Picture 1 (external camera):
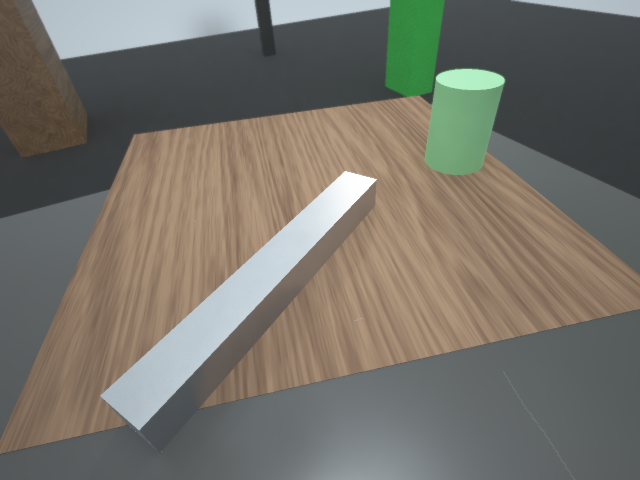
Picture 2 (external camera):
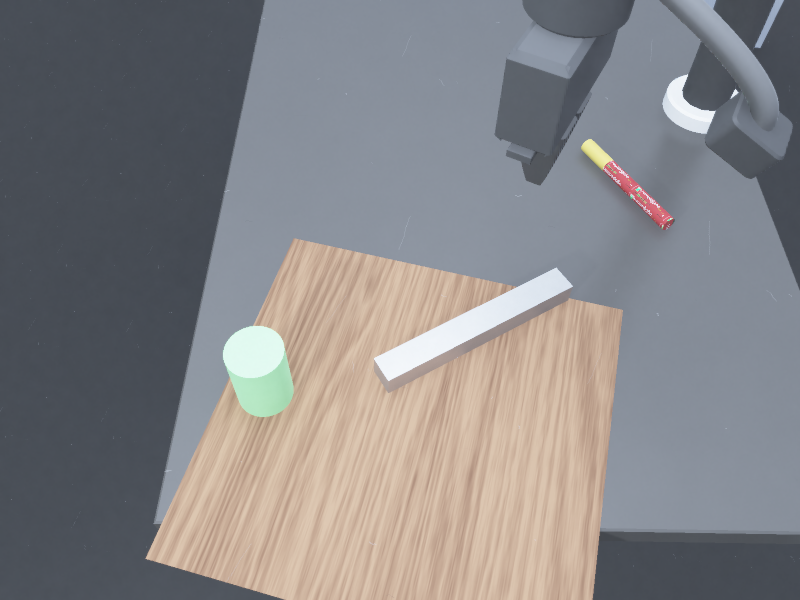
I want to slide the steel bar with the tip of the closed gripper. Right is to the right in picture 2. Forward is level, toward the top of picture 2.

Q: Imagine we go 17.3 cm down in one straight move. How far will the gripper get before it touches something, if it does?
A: All the way
